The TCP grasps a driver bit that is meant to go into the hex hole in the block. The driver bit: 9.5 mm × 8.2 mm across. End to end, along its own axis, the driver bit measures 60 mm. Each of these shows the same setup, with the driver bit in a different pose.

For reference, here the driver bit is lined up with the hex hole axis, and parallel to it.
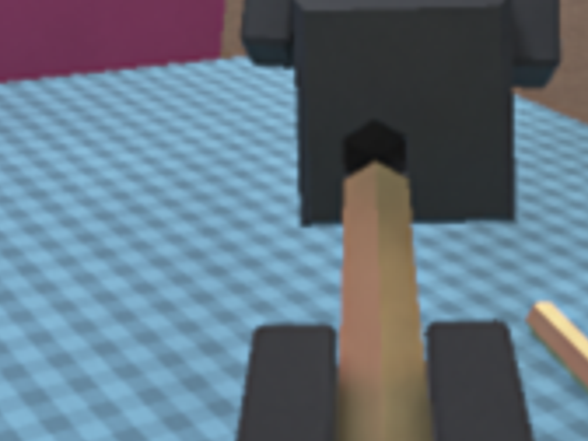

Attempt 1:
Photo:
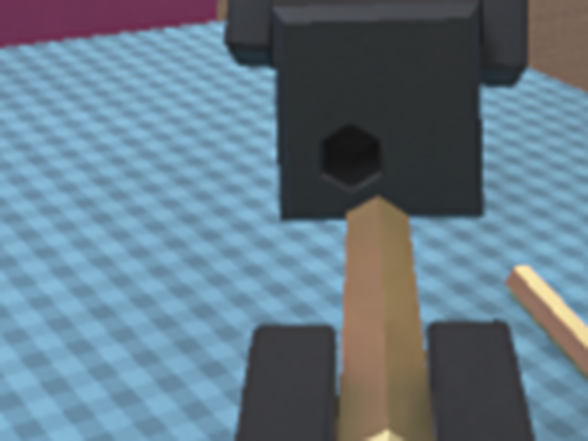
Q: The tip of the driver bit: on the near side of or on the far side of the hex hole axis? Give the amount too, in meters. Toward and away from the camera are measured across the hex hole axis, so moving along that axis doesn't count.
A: near side, 0.001 m

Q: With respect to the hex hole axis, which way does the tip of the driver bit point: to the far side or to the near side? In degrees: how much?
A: far side, 9 degrees

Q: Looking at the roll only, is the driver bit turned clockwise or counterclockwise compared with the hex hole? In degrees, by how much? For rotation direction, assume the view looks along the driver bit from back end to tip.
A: clockwise, 4 degrees
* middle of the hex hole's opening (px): (350, 157)
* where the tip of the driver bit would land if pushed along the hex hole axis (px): (374, 153)

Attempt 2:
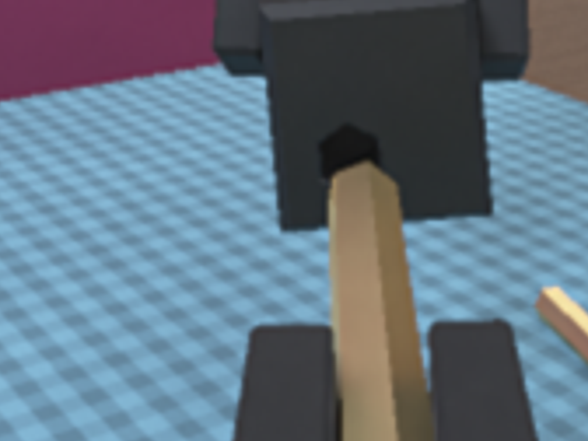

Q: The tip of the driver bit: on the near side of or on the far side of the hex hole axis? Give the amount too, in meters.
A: near side, 0.001 m

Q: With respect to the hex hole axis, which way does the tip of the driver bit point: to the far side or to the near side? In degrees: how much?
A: 0 degrees

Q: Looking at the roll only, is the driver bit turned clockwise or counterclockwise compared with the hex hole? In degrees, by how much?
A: clockwise, 14 degrees
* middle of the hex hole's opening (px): (349, 159)
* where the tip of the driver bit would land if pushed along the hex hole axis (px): (361, 149)
